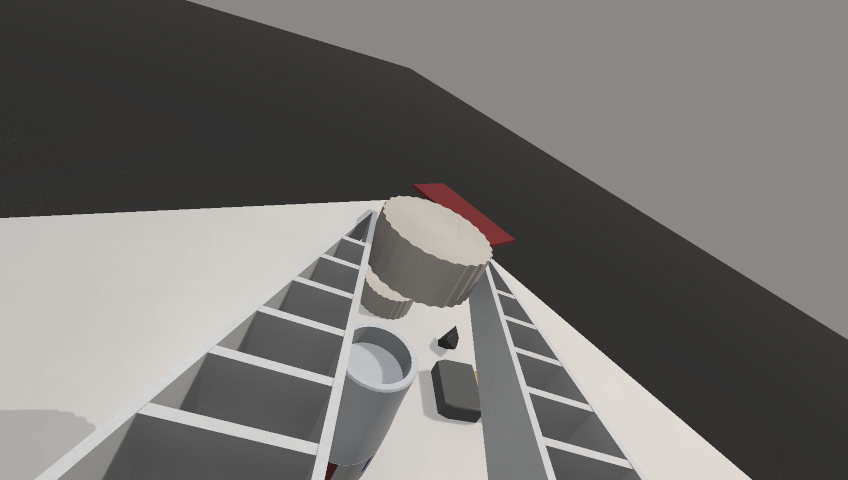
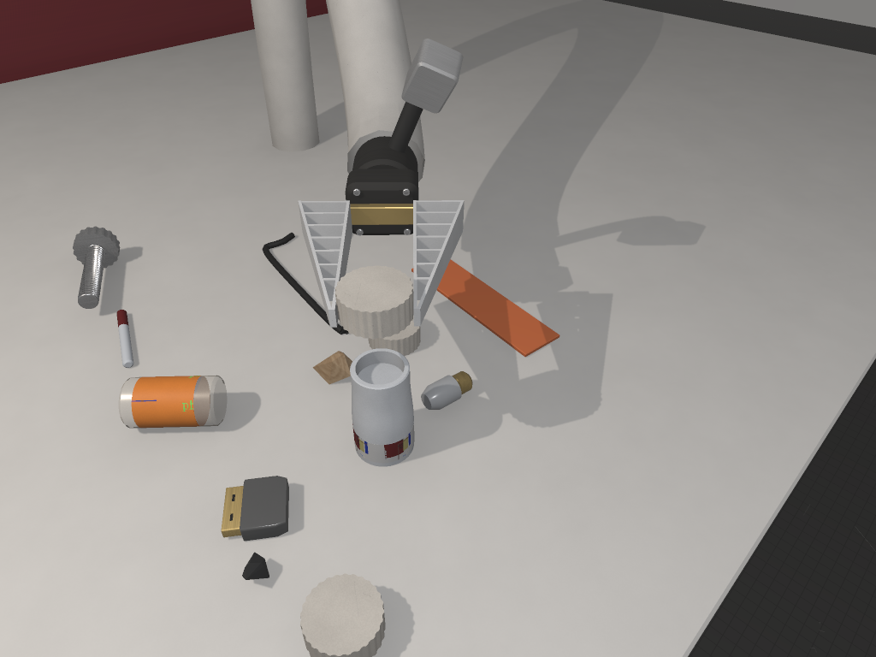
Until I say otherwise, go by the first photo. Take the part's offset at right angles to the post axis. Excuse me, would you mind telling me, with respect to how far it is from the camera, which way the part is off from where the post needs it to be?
Too far from the camera
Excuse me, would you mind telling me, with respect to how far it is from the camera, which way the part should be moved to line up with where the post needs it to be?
Nearer the camera
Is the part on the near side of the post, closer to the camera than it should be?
No
